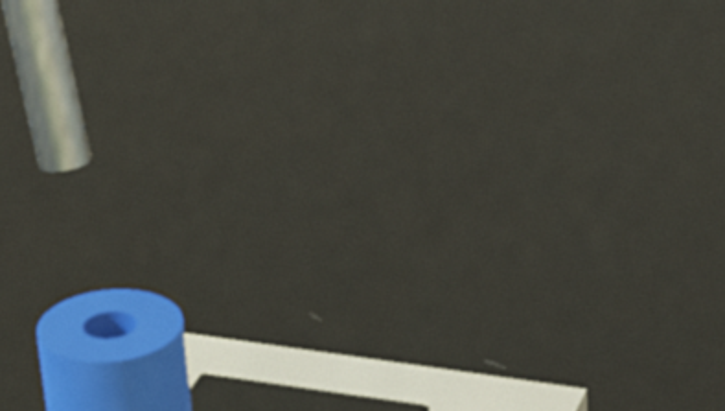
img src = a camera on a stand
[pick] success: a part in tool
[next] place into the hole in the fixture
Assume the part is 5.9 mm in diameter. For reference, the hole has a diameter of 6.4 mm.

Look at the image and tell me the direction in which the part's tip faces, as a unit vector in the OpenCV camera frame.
[0.12, 0.90, 0.41]
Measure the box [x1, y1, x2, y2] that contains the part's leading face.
[39, 154, 91, 171]
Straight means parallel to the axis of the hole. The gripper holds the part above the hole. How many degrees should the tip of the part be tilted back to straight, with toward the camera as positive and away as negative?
-10°
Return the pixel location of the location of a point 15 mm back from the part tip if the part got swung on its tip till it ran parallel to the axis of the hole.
(50, 39)
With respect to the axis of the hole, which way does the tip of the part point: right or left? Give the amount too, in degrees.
right, 5°
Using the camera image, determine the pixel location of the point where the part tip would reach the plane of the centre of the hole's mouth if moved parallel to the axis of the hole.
(86, 333)
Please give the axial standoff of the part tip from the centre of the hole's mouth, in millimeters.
22.3 mm
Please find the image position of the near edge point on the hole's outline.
(111, 338)
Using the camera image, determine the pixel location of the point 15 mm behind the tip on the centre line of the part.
(36, 33)
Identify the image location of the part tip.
(65, 162)
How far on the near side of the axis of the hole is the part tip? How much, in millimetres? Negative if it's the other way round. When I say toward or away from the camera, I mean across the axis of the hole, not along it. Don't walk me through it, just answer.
1.5
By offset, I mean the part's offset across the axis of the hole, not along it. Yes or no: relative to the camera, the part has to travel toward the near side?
No
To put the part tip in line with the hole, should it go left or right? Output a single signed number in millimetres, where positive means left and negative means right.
-2.9
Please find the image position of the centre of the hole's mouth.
(110, 325)
